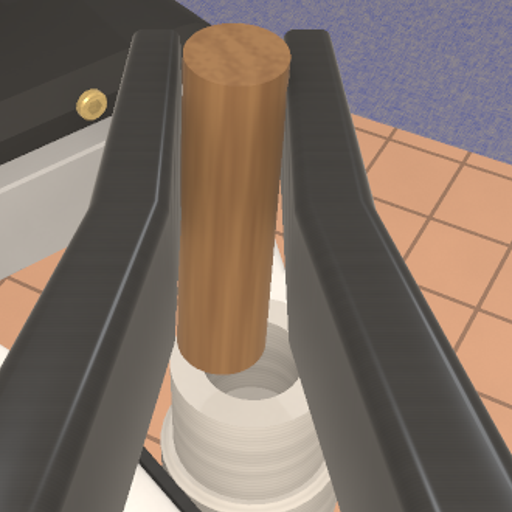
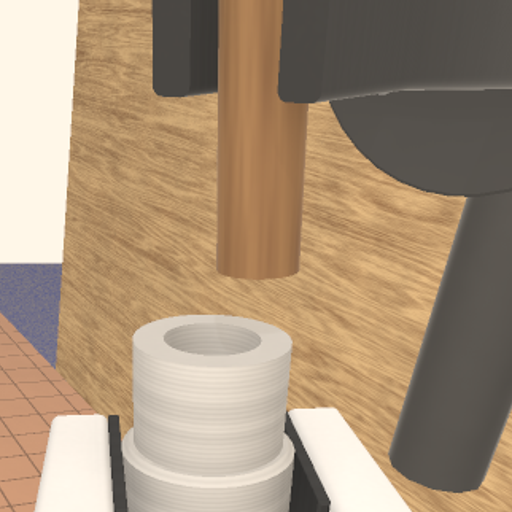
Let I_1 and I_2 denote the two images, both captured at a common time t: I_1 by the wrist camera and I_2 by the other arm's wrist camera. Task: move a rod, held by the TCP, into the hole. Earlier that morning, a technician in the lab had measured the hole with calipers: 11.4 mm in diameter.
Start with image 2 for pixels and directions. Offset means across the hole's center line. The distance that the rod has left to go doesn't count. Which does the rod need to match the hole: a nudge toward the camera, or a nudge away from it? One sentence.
It needs a nudge toward the camera.
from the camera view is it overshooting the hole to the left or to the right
to the right
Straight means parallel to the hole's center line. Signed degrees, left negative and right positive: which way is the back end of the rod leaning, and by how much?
-2°
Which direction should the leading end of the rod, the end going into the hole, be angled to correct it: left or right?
left
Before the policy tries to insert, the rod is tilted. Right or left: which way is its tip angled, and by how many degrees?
Right, 2 degrees
